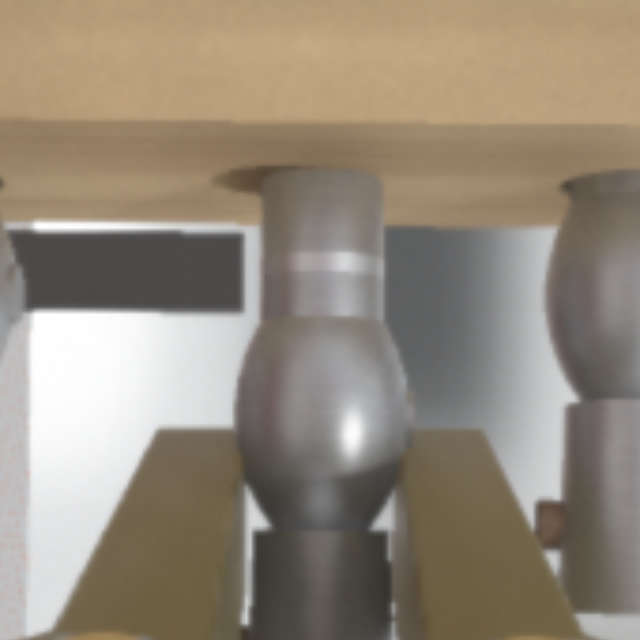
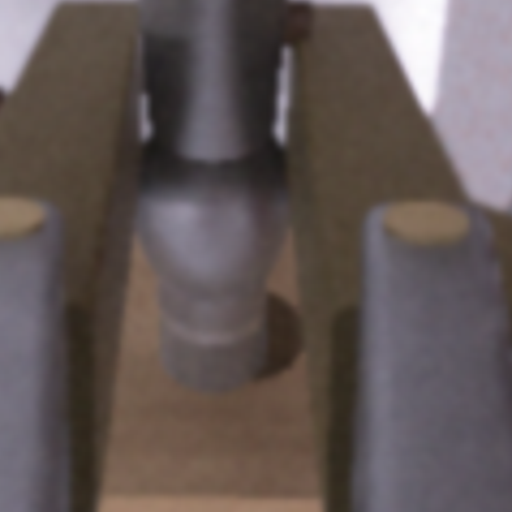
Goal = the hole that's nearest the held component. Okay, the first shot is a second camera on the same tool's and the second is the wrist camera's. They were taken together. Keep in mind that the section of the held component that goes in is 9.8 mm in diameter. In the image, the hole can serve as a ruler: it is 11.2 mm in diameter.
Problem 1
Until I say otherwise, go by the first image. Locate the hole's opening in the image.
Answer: [281, 183]

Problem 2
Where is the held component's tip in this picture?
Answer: [322, 179]

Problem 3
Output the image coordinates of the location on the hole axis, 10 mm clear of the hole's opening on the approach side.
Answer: [280, 304]

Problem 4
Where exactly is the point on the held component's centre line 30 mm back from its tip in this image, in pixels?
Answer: [320, 554]

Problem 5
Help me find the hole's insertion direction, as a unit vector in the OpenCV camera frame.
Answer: [0.01, -1.00, 0.08]

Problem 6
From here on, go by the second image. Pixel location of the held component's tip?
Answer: [212, 354]

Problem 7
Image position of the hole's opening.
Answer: [248, 330]

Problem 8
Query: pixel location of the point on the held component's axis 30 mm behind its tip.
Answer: [212, 98]

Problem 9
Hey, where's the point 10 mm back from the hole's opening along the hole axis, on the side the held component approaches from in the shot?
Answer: [250, 257]

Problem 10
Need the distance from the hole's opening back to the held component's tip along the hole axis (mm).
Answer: 0.4 mm

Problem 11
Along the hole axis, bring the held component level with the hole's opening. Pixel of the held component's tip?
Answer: [212, 357]

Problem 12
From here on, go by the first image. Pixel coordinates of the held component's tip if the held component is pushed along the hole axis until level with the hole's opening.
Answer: [322, 174]

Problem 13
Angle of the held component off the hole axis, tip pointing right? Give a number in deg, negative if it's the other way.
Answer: 0

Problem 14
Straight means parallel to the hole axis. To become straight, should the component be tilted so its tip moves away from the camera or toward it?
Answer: It should be tilted so its tip moves away from the camera.

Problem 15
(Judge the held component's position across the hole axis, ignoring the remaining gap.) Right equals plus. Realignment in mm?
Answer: -3.3 mm

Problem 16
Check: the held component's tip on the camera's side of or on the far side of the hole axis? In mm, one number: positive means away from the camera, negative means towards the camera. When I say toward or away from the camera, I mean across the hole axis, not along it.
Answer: -3.3
